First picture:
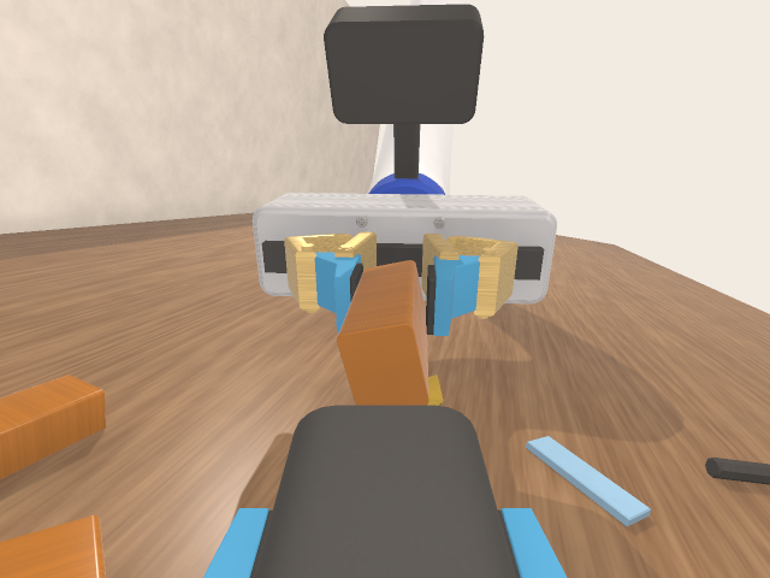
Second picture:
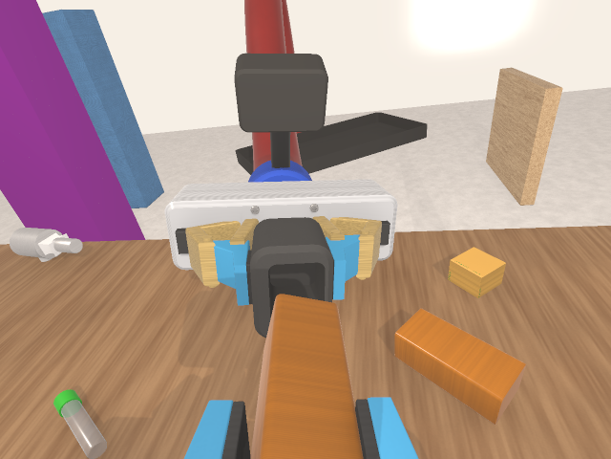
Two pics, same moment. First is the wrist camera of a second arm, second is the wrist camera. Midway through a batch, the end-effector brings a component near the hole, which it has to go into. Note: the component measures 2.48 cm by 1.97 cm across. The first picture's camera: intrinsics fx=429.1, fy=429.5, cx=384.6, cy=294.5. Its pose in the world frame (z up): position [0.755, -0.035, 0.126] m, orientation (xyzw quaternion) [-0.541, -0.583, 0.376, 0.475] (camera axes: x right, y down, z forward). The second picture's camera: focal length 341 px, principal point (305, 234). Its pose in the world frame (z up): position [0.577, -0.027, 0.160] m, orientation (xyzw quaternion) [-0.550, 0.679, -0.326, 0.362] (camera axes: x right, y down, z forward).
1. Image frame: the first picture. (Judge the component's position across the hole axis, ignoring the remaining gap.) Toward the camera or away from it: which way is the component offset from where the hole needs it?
Toward
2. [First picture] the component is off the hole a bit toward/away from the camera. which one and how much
toward, 5.7 mm
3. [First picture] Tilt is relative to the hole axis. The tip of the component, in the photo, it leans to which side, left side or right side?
left
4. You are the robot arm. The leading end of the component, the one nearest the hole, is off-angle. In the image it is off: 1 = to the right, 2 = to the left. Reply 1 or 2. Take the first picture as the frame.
2
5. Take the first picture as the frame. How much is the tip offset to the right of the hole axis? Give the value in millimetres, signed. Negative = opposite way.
+1.3
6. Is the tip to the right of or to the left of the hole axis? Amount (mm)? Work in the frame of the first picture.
1.3 mm right
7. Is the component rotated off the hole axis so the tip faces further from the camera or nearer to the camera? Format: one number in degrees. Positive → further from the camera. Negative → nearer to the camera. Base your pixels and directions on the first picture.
-2
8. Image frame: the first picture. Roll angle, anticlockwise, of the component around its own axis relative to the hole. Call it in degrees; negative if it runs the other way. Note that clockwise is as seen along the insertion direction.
-13
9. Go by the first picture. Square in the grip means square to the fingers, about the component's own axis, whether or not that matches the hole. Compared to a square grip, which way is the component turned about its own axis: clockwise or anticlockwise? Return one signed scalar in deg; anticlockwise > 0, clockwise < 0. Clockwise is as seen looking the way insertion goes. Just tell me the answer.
-13
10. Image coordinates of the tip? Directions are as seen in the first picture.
(383, 371)
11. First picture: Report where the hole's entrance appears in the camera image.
(376, 482)
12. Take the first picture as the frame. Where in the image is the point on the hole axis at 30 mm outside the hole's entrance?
(378, 389)
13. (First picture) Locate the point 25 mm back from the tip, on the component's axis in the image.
(390, 328)
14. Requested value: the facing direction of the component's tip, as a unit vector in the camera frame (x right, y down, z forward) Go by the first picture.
[-0.08, 0.37, -0.92]
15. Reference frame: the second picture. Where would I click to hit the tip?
(299, 329)
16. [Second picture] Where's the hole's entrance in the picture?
(297, 293)
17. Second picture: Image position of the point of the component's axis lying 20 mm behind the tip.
(300, 379)
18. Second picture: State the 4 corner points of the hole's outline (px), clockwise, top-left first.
(267, 264), (325, 262), (324, 320), (270, 323)
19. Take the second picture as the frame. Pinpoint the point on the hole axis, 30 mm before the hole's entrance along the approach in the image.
(304, 343)
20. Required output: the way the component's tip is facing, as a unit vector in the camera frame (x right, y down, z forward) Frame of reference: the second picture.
[-0.02, -0.42, 0.91]
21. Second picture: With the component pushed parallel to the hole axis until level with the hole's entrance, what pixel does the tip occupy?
(293, 281)
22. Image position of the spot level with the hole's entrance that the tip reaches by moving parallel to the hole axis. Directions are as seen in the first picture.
(383, 460)
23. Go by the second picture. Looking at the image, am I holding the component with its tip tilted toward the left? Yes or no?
No
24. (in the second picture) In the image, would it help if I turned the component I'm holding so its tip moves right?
No
